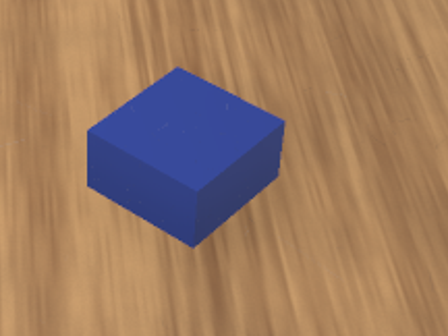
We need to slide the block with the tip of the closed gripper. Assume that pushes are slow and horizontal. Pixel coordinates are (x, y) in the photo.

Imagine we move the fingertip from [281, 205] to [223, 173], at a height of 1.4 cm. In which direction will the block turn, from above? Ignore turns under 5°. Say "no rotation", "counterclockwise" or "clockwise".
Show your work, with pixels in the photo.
In the photo, it goes mostly left.
The center of mass is at [185, 154].
The push's line passes through the center of mass.
Pushing left, through the center of mass, slides it with almost no turn.
Answer: no rotation
